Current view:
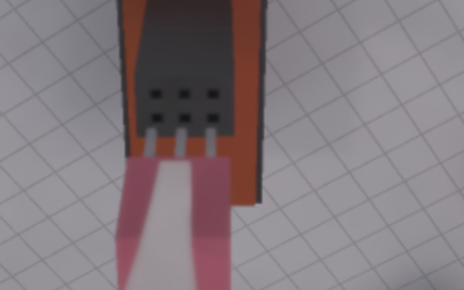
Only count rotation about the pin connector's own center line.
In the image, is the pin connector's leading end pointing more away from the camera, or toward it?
Away
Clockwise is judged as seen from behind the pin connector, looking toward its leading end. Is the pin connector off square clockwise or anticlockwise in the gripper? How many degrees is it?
0°
